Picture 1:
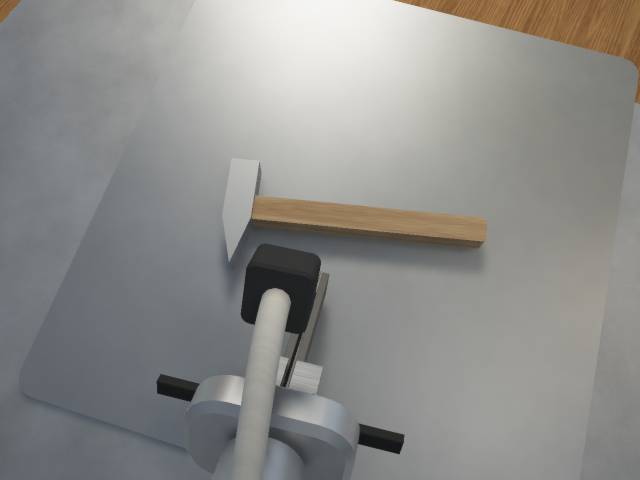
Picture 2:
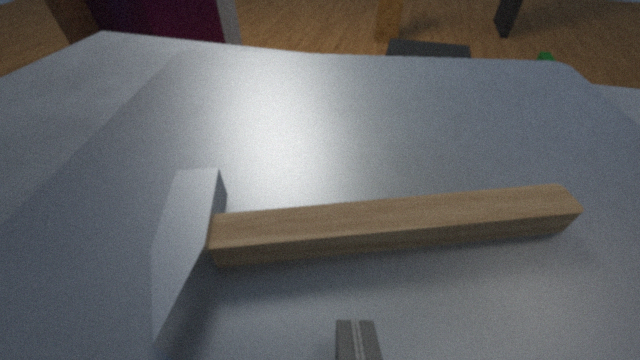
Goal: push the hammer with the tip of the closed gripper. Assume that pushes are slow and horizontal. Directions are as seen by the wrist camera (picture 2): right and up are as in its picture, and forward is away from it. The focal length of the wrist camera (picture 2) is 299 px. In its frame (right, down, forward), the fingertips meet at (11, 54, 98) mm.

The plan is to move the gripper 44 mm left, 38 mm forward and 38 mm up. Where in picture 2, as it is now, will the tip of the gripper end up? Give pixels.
(246, 214)

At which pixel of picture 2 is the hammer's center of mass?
(218, 233)

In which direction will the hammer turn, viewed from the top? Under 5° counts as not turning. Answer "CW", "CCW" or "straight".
CCW

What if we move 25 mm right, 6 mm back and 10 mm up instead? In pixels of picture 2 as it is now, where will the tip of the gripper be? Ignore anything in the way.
(438, 321)
